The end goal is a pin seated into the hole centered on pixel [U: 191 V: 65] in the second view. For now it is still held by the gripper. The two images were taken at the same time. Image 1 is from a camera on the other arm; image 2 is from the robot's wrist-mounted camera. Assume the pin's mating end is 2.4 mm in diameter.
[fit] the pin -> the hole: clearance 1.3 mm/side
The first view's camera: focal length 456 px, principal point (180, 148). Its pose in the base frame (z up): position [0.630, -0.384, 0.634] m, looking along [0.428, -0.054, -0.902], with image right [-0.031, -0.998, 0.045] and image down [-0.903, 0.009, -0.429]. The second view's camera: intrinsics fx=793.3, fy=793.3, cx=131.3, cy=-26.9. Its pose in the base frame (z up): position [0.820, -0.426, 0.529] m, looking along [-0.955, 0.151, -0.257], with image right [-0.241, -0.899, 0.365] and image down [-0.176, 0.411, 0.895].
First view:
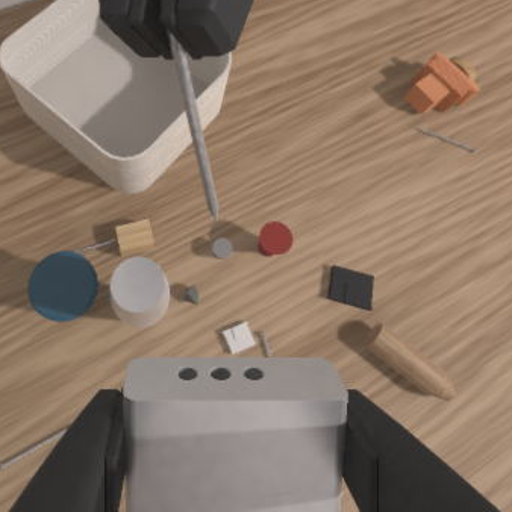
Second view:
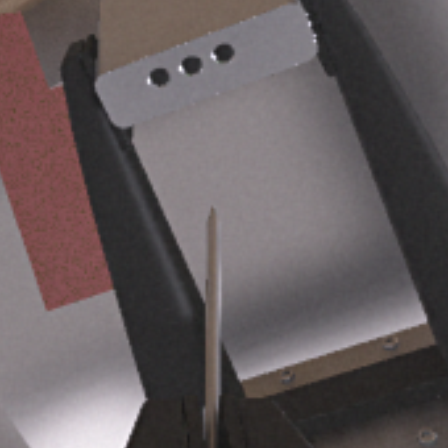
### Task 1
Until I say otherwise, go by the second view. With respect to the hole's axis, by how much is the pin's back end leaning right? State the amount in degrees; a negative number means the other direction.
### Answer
-8.4

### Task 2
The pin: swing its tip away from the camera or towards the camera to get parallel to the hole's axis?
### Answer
Away

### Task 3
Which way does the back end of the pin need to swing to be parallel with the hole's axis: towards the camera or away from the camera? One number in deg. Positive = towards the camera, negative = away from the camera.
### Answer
19.1

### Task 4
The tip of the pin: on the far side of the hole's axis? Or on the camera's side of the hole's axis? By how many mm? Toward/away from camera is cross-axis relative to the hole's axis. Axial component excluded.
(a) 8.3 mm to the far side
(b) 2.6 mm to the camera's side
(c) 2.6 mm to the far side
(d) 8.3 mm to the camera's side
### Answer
a

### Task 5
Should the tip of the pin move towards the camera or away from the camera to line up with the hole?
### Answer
Towards

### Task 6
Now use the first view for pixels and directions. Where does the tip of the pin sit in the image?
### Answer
(216, 221)

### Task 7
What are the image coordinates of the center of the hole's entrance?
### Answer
(220, 372)

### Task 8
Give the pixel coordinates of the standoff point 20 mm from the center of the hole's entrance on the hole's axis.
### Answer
(221, 299)

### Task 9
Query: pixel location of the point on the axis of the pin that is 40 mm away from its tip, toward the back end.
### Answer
(177, 47)

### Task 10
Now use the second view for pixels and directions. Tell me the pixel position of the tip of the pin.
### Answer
(213, 205)

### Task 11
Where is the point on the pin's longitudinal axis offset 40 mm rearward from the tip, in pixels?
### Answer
(212, 426)

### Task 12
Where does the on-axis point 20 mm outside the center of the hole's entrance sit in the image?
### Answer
(198, 108)

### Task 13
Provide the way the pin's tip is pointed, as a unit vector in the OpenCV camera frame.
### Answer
[0.08, -0.66, 0.75]

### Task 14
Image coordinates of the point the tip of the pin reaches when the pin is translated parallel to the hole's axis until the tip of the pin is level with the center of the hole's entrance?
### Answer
(194, 95)

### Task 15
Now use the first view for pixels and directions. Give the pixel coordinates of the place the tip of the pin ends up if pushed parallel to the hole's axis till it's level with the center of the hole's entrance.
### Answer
(214, 394)

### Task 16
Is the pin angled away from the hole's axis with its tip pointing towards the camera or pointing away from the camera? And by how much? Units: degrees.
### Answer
Away, 17.8°
